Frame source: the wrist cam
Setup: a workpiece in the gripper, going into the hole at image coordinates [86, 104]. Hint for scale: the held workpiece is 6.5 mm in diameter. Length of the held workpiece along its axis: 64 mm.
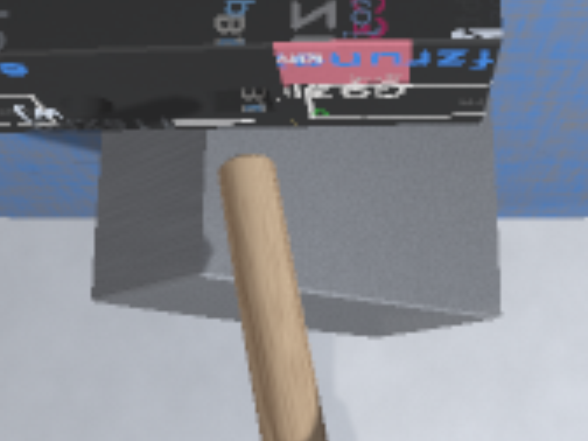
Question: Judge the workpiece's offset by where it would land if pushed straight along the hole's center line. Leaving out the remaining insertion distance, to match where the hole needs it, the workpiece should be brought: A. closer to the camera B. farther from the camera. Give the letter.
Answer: B
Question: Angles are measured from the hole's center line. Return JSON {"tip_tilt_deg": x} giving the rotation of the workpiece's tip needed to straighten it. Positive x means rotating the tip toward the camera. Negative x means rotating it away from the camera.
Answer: {"tip_tilt_deg": 15}
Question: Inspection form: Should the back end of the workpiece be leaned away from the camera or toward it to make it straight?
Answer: The back end should be leaned 15° away from the camera.
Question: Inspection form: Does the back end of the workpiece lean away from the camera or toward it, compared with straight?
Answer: The back end leans 15° toward the camera.
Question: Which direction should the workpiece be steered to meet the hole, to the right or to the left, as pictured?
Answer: It should be steered to the left.
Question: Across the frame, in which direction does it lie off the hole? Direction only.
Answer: right
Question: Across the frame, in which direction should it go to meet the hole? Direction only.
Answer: left
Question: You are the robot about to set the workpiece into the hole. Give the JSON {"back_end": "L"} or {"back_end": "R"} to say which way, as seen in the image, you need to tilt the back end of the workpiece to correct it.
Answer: {"back_end": "L"}
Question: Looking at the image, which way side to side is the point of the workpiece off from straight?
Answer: Left
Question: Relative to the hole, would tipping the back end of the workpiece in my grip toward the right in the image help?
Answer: No
